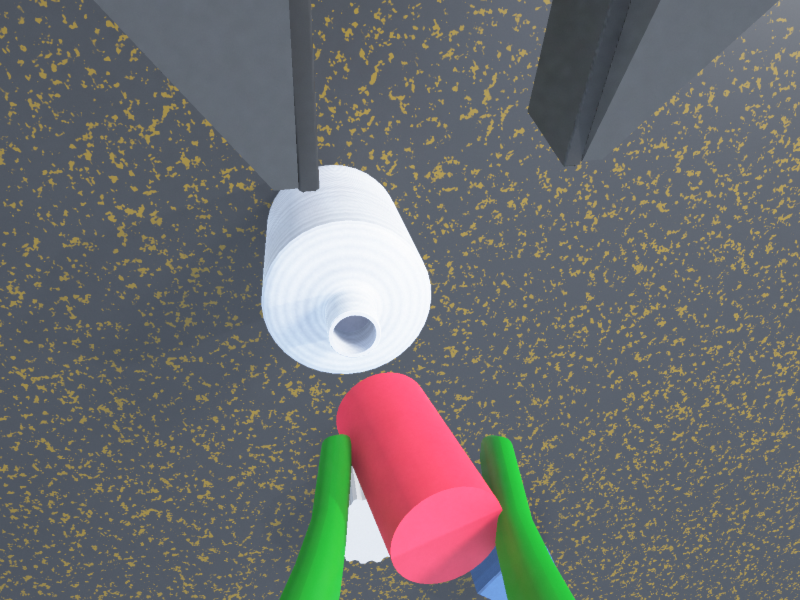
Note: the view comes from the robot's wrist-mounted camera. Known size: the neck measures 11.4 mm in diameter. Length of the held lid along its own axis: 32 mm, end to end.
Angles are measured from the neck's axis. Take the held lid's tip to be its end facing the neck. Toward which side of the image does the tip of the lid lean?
Left
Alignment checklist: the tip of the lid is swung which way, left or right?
left
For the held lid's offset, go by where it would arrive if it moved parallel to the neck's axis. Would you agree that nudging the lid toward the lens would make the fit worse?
No
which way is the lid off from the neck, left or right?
right
